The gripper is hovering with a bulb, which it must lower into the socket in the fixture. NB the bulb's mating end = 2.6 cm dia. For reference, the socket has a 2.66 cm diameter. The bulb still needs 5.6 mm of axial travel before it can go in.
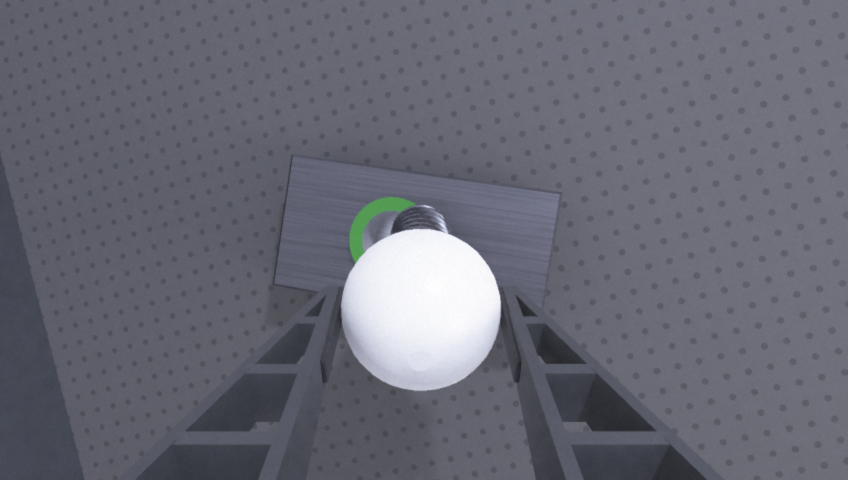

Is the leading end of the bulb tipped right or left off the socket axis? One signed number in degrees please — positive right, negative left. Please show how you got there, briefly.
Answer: Leading end at x=420, y=230
50 mm back along its center line: x=420, y=296
If it were straight, that would be at x=399, y=230
The difference has a component of 18.3 px right
At about 2.95 px/mm, that's 18.3 / 2.95 = 6.2 mm
Its tail end leans asin(6.2 / 50) = 7° that way, so its leading end points left
So: -7

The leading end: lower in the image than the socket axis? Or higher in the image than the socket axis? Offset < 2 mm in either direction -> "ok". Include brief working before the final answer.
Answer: Leading end at x=420, y=230, socket at x=391, y=240
Gap along the axis ≈ 5.6 mm
Pushed straight in, it lands at x=422, y=230
Its miss has a component of 9.8 px up in the image
Scale that way ≈ 2.26 px/mm
Offset = 9.8 / 2.26 = 4.3 mm
So: higher

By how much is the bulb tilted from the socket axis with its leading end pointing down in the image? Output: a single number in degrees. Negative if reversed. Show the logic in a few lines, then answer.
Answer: Leading end at x=420, y=230
50 mm back along its center line: x=420, y=296
If it were straight, that would be at x=399, y=230
The difference has a component of 66.4 px down in the image
At about 2.98 px/mm, that's 66.4 / 2.98 = 22.3 mm
Its tail end leans asin(22.3 / 50) = 26° that way, so its leading end points up in the image
So: -26
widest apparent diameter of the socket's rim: 60 px
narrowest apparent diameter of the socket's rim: 58 px
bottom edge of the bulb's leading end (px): x=420, y=254
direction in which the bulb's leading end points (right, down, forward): [0.00, -0.46, 0.89]
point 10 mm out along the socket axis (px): x=386, y=240
